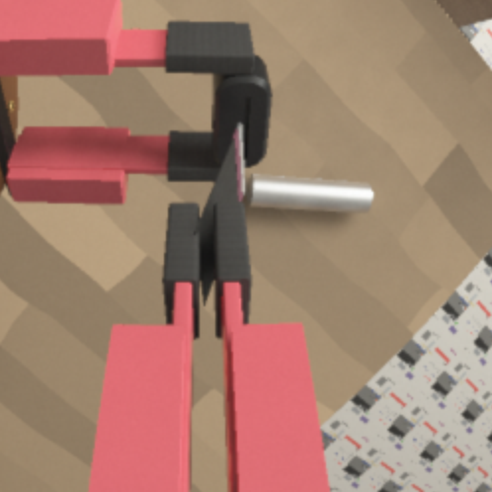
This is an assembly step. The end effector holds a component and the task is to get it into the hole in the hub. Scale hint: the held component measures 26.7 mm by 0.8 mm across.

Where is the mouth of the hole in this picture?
(246, 130)
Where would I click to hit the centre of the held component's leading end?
(242, 157)
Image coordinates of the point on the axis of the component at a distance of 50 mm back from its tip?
(204, 259)
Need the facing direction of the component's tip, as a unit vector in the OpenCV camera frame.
[0.25, -0.52, 0.82]
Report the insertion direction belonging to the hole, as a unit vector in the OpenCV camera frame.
[-0.04, -0.68, 0.74]
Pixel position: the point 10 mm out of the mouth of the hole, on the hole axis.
(249, 149)
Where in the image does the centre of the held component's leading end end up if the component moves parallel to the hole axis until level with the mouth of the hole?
(239, 135)
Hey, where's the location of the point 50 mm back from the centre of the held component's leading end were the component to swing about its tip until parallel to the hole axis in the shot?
(257, 284)
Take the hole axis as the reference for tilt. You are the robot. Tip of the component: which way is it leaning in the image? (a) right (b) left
a
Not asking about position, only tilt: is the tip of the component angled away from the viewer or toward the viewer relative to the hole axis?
away
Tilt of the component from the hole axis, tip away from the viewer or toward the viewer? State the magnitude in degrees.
away, 12 degrees
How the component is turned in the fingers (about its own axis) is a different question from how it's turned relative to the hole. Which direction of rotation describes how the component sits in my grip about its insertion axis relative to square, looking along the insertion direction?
Counterclockwise
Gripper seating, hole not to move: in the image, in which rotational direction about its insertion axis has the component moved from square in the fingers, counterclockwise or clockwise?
Counterclockwise
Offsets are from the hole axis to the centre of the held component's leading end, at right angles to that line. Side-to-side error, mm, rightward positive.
-3 mm
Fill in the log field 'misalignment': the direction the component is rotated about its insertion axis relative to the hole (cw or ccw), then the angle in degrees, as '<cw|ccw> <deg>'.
ccw 6
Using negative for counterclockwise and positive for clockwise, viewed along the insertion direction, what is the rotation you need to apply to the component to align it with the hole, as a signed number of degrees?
+6°
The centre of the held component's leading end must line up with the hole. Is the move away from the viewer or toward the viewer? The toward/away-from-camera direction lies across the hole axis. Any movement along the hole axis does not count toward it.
toward
